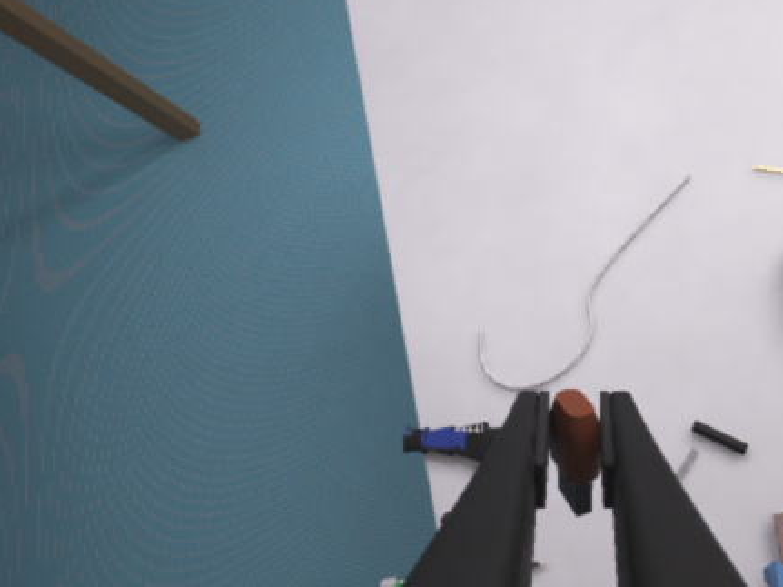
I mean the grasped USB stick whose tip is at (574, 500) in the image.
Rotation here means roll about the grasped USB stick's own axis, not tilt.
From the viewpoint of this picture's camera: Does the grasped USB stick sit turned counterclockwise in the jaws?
yes
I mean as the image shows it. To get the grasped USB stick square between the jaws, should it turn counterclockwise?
no
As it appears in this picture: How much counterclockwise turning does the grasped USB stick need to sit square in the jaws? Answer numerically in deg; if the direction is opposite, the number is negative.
-26
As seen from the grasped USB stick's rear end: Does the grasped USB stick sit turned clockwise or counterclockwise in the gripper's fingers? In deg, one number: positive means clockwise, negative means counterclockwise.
-26
